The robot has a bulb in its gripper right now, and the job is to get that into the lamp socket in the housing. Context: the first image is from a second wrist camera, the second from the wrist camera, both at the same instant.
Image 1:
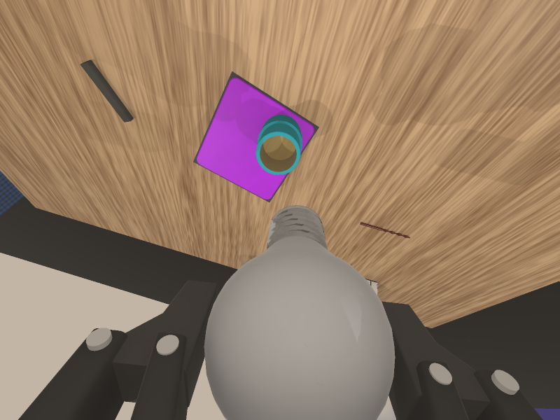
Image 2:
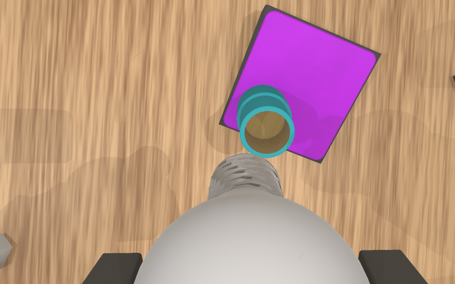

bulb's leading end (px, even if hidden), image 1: [296, 227]
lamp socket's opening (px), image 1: [278, 154]
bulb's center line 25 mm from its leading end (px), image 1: [296, 261]
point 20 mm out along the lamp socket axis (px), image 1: [276, 164]
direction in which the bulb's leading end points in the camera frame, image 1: [0.05, -0.49, 0.87]
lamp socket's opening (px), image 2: [267, 132]
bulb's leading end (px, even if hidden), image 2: [244, 183]
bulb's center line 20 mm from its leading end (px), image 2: [246, 213]
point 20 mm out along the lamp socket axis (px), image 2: [269, 145]
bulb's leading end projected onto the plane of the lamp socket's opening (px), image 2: [243, 120]
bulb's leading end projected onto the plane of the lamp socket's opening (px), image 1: [295, 167]
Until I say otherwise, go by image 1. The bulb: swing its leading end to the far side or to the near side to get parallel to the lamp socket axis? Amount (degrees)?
near side, 1°
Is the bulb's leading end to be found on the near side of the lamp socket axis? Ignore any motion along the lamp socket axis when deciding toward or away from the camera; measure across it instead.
no
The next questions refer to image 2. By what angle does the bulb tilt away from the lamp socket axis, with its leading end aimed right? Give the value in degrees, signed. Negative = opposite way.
0
